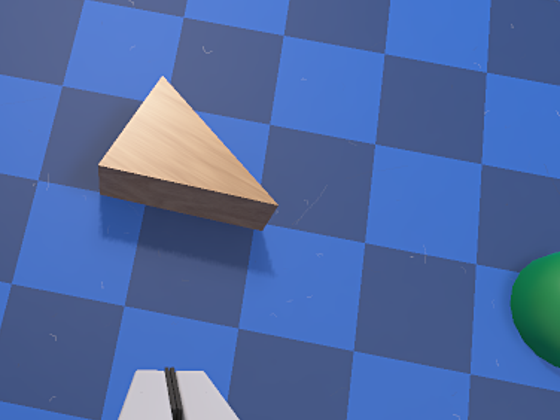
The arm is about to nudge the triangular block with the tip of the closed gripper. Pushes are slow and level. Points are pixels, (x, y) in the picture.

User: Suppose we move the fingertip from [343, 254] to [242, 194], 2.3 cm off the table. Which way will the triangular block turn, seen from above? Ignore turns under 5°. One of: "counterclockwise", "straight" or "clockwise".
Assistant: straight
